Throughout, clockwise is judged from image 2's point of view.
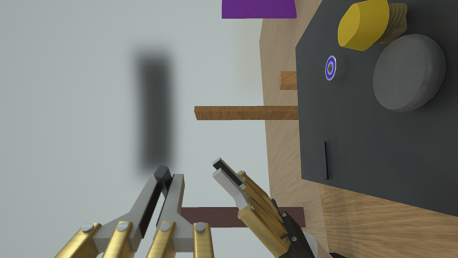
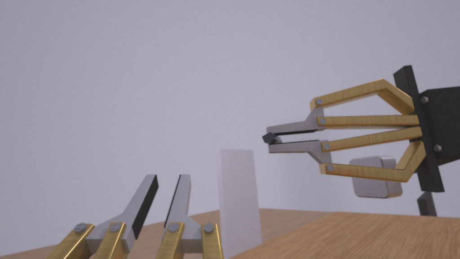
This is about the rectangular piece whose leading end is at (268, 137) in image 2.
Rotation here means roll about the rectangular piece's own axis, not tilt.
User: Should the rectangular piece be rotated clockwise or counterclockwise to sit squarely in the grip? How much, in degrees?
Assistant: Clockwise, 20°
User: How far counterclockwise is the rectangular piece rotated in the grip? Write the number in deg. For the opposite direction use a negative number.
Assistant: 20
